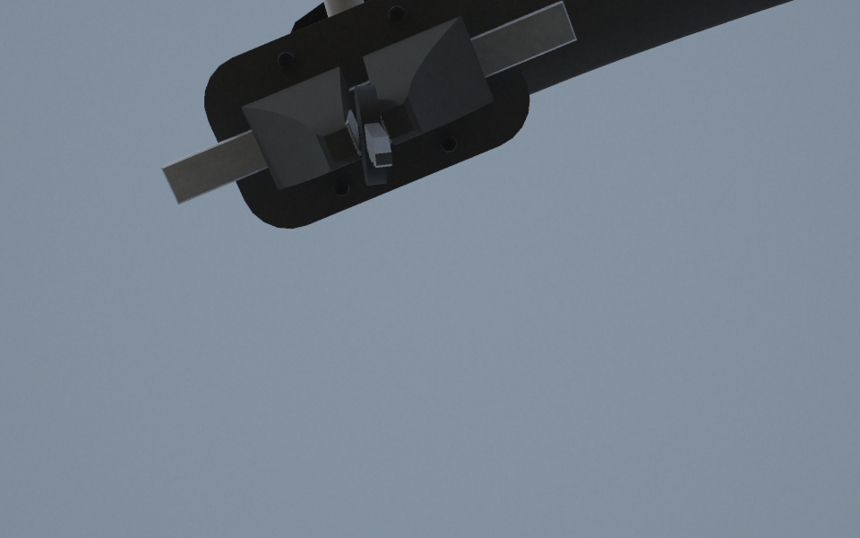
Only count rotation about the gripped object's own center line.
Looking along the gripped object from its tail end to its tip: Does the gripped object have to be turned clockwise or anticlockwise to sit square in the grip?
clockwise
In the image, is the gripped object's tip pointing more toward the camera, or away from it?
toward
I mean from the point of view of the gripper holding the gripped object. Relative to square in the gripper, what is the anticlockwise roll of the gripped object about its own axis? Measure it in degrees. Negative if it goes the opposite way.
16
